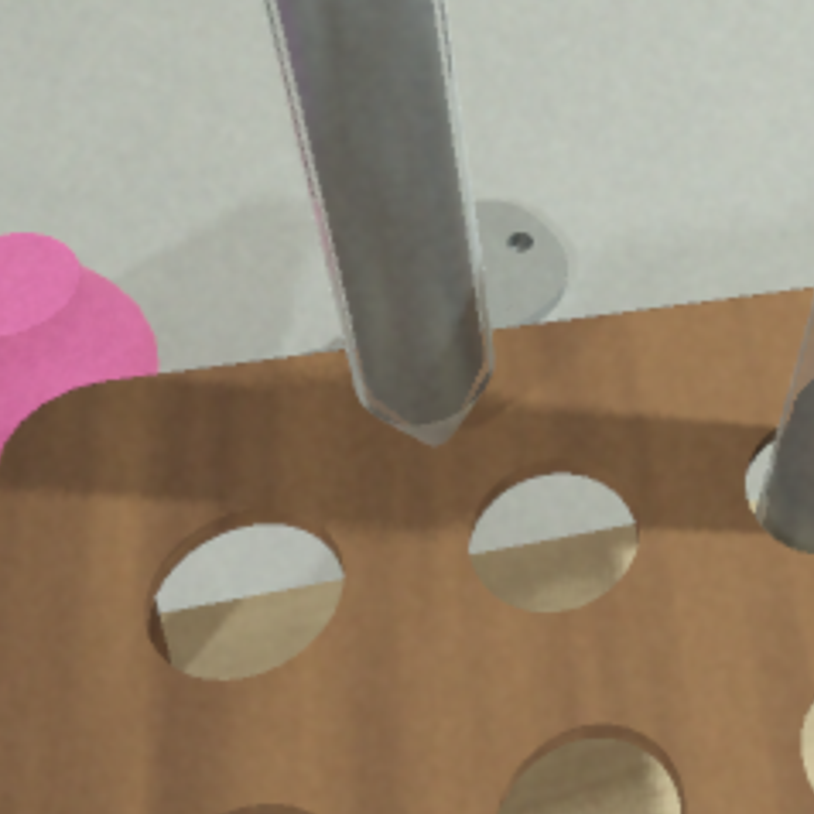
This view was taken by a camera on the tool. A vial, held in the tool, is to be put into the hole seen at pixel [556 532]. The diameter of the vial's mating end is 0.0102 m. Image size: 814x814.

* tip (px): (437, 431)
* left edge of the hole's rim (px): (468, 537)
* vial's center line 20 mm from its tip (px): (409, 282)
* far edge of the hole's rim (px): (558, 458)
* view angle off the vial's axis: 33.1°
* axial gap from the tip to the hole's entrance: 4.3 mm
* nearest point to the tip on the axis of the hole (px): (559, 506)
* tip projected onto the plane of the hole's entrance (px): (437, 459)
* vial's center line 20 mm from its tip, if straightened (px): (439, 288)

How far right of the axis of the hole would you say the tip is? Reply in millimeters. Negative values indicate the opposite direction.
-9.6

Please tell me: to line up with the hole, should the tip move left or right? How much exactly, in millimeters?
9.6 mm right

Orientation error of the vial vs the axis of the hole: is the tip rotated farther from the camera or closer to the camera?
closer

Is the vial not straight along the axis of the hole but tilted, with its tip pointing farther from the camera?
no

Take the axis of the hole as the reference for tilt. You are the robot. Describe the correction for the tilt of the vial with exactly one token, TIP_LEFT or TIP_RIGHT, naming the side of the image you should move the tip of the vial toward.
TIP_LEFT

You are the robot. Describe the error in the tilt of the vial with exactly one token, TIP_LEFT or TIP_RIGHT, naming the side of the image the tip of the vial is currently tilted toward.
TIP_RIGHT

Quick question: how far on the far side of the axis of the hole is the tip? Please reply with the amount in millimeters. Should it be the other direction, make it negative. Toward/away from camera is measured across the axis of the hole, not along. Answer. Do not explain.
7.1
